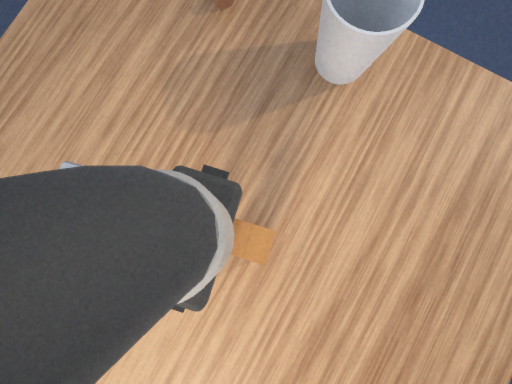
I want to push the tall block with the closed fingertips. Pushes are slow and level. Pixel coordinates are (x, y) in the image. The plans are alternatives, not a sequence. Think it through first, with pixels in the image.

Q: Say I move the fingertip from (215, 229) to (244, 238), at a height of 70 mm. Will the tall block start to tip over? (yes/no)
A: Center of mass: (251, 240)
The push is 70 mm up, and the edge of the base is 17 mm past the center of mass.
Tipping takes table friction over about 0.2, and most tables have more.
Answer: yes

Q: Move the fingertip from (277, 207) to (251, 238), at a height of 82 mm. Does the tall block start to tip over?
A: Center of mass: (251, 240)
The push is 82 mm up, and the edge of the base is 16 mm past the center of mass.
Tipping takes table friction over about 0.2, and most tables have more.
Answer: Yes
